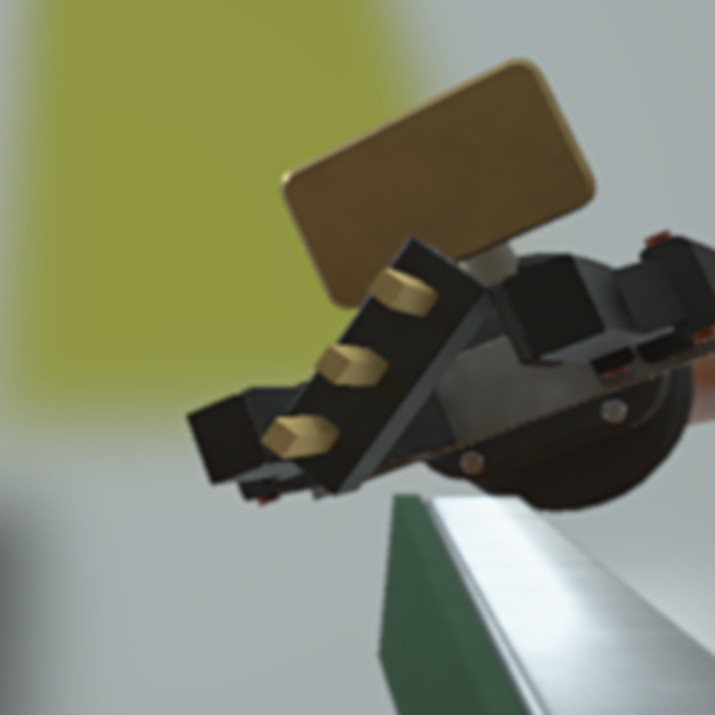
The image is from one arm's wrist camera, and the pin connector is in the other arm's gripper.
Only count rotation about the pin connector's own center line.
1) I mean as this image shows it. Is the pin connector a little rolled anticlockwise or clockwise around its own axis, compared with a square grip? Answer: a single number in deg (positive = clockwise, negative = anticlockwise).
-31
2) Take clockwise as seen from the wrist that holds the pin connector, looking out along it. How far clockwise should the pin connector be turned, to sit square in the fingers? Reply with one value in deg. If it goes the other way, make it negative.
-31
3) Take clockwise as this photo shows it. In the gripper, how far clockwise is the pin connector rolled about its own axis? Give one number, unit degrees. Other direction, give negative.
-31
